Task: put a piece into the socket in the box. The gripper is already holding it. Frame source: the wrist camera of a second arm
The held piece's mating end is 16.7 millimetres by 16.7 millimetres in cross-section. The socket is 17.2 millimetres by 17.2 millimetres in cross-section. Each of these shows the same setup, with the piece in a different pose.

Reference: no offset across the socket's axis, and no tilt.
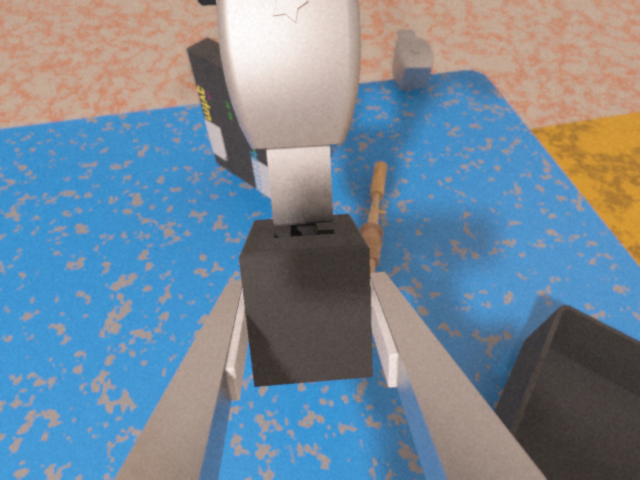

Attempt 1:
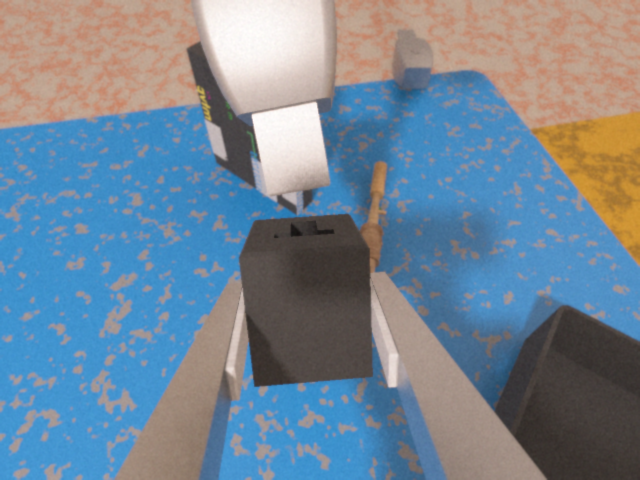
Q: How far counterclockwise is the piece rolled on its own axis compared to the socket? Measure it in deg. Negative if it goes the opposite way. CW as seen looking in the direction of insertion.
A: -4
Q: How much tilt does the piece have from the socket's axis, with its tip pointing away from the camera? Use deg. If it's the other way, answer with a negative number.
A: -9

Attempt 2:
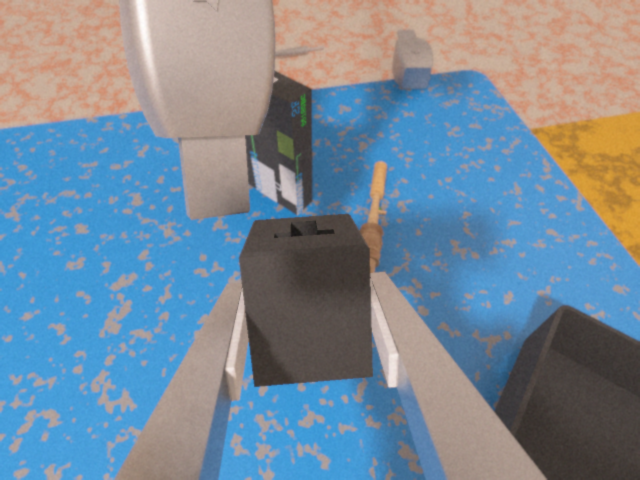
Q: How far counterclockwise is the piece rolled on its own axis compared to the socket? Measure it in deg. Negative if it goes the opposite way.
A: 25

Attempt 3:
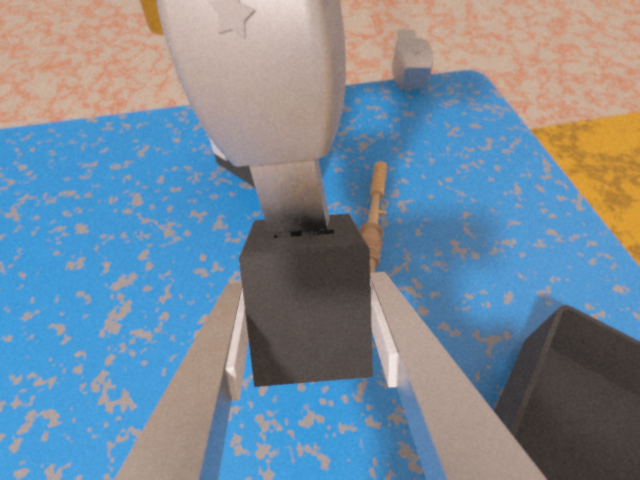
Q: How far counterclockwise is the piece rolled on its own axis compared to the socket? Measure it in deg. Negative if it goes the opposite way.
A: -15
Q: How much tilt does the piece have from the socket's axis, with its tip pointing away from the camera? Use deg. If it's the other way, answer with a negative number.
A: 16
